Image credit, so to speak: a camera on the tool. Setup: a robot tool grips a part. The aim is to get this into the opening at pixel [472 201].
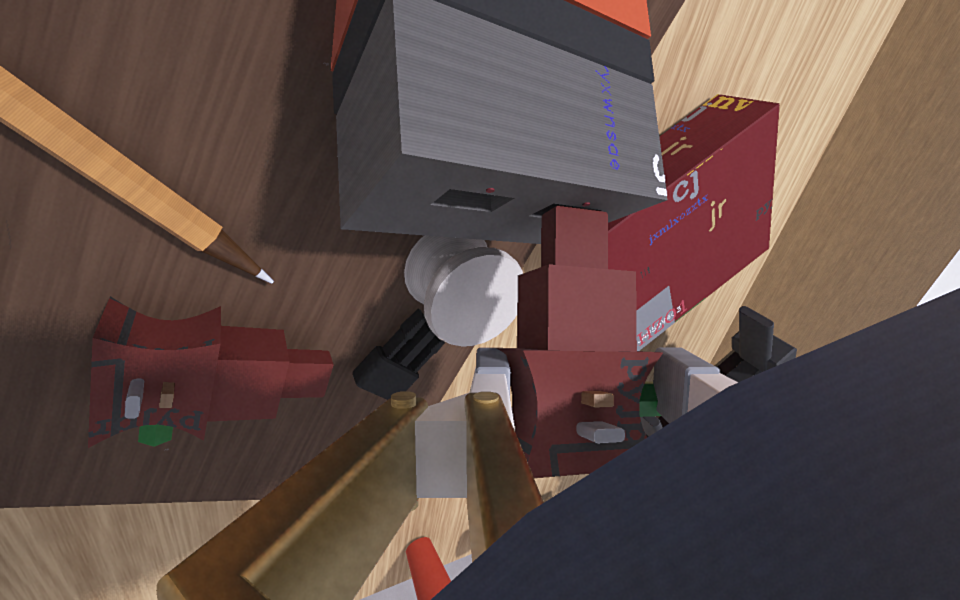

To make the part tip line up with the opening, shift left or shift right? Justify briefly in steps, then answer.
Tip at (574, 213), opening at (472, 201)
Gap along the axis ≈ 1.0 mm
Pushed straight in, it lands at (573, 209)
Its miss has a component of 99.8 px right
Scale that way ≈ 3.82 px/mm
Offset = 99.8 / 3.82 = 26.1 mm
Final answer: left
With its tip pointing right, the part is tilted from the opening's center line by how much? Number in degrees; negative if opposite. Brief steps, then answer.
Tip at (574, 213)
50 mm back along its center line: (573, 395)
If it were straight, that would be at (593, 395)
The difference has a component of 19.2 px left
At about 3.82 px/mm, that's 19.2 / 3.82 = 5.0 mm
Its tail end leans asin(5.0 / 50) = 6° that way, so its tip points right
Final answer: 6
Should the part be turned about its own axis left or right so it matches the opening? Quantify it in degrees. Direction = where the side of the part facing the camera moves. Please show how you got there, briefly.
Across its tip, its midline runs from (549, 210) to (597, 216)
Matched to the opening, that would run from (553, 208) to (593, 217)
So it's rolled about 13° left
Final answer: 13 degrees right
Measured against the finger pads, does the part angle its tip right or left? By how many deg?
1 degree right
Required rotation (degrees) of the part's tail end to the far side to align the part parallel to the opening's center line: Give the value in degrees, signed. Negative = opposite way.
0
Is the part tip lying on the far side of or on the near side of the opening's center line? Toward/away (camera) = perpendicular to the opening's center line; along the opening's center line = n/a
far side
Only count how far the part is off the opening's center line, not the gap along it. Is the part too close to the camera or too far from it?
Too far
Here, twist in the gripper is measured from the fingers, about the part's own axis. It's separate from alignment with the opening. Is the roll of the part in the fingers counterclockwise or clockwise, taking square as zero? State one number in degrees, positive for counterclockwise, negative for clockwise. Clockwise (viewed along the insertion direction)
-17
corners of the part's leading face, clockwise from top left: (542, 214), (556, 205), (606, 212), (589, 219)
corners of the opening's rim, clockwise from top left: (430, 204), (449, 189), (514, 198), (491, 211)
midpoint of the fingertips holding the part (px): (579, 377)
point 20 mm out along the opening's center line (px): (478, 280)
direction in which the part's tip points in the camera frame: [0.02, -1.00, 0.09]
